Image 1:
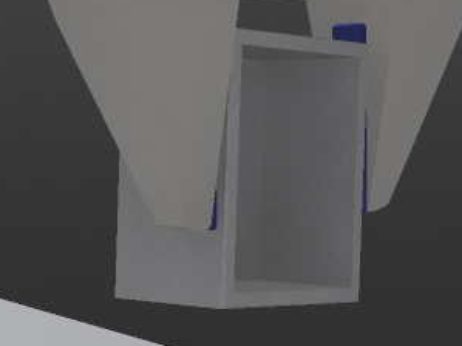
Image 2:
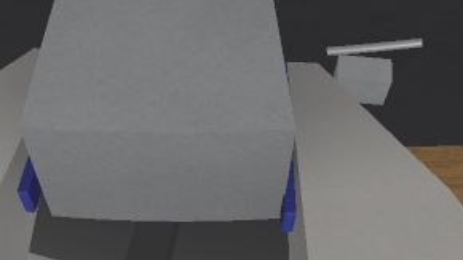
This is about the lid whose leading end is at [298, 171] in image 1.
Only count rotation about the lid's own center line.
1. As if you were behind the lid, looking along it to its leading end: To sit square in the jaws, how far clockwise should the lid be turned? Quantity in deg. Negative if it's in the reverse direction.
4
